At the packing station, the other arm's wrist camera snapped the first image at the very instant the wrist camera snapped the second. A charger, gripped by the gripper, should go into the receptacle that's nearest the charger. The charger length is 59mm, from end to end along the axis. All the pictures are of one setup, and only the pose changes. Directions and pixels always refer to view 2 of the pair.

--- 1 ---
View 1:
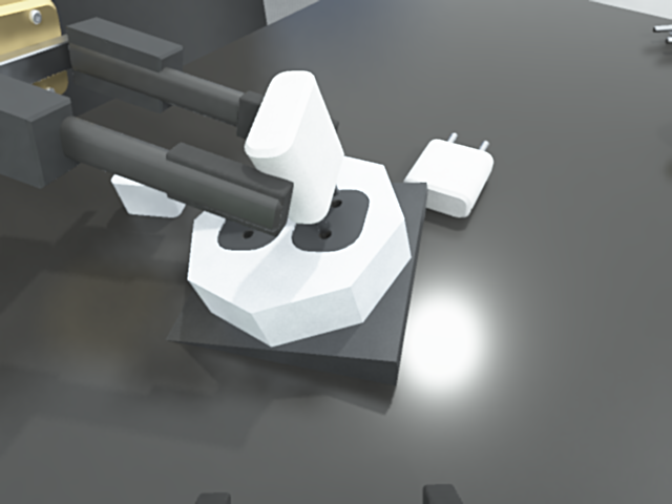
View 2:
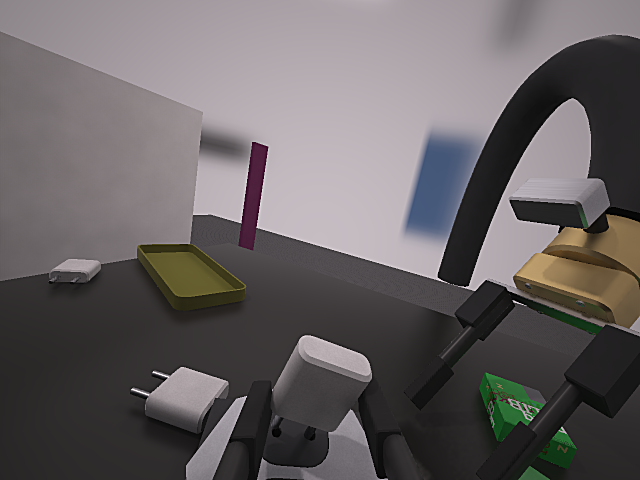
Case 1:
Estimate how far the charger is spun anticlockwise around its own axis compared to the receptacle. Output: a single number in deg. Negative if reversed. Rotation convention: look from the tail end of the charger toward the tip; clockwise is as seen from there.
-3

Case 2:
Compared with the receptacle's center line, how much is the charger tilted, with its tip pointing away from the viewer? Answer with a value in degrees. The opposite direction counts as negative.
-3

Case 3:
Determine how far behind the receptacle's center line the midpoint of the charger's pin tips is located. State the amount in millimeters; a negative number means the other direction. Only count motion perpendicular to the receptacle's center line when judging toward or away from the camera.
-0.6
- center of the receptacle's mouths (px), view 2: [293, 433]
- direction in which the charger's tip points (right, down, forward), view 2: [-0.41, 0.85, 0.34]

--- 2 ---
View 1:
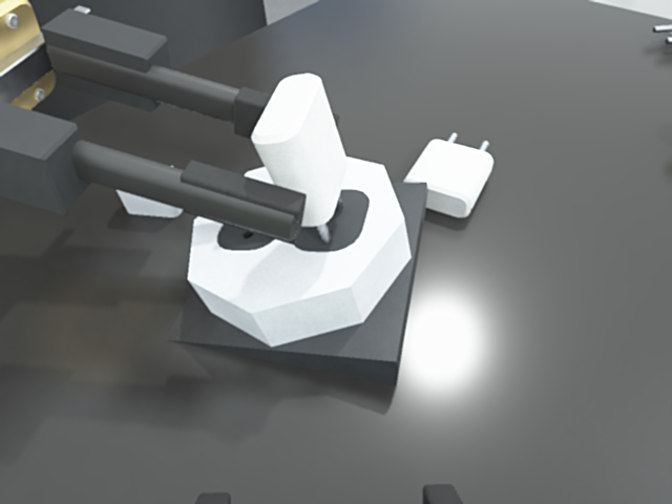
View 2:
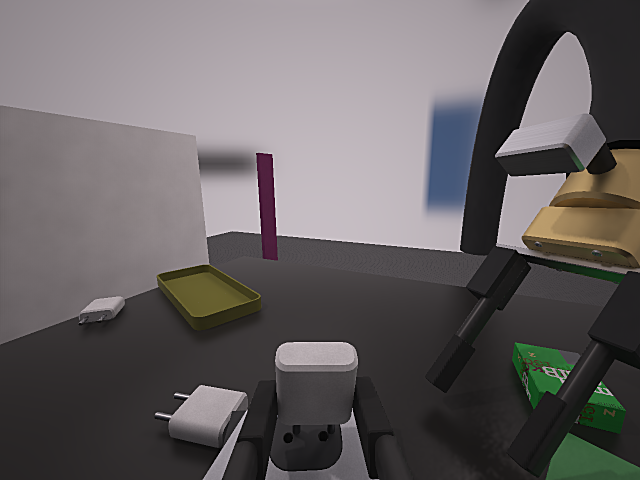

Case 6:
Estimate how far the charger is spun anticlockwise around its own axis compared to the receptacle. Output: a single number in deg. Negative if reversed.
0

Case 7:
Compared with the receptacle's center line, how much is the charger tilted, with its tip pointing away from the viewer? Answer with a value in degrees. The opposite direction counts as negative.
2

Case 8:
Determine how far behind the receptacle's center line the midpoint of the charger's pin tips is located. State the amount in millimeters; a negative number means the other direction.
2.5
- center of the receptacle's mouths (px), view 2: [305, 437]
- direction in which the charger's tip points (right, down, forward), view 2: [-0.03, 0.91, 0.42]

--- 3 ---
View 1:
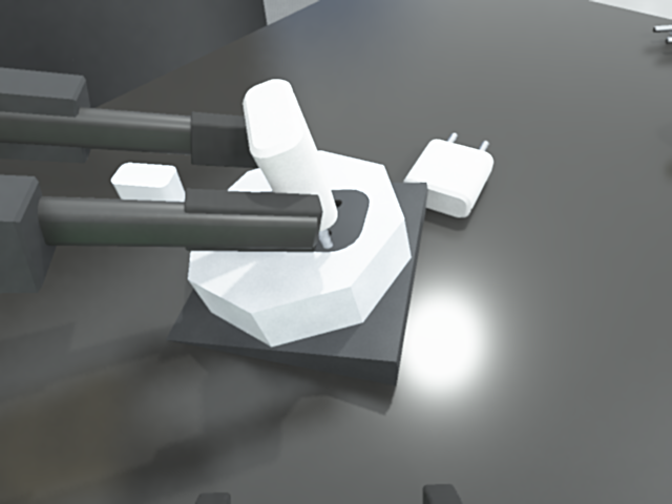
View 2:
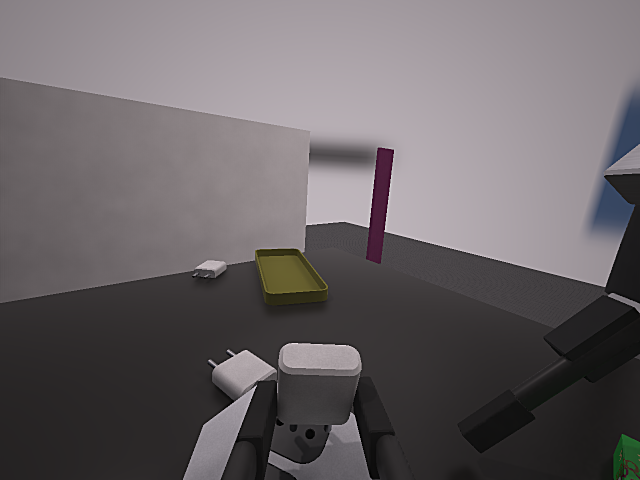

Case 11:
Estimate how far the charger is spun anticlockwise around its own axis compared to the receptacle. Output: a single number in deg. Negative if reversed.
25

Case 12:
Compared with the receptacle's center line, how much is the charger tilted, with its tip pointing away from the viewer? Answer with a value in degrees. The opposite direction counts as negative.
4

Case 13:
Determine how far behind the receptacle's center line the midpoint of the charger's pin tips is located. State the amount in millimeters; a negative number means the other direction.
-4.3
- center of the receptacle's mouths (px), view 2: [294, 427]
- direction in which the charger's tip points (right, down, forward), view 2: [-0.10, 0.88, 0.46]

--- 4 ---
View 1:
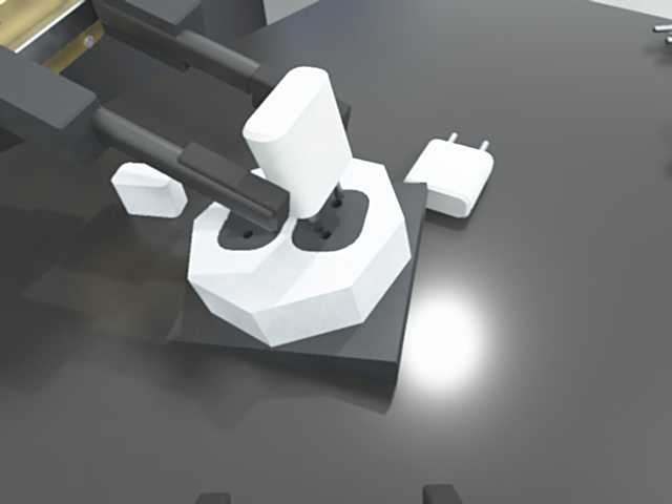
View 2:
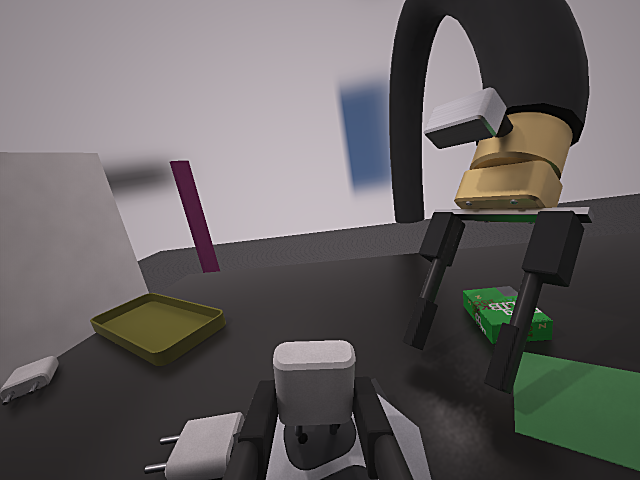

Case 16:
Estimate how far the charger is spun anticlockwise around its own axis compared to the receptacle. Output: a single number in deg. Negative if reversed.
-16

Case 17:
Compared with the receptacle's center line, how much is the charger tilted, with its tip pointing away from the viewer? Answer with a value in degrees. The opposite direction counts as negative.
-1

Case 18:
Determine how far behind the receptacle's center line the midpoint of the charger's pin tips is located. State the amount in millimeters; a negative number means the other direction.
-0.6
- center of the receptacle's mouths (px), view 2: [319, 431]
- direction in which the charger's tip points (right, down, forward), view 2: [0.01, 0.92, 0.40]
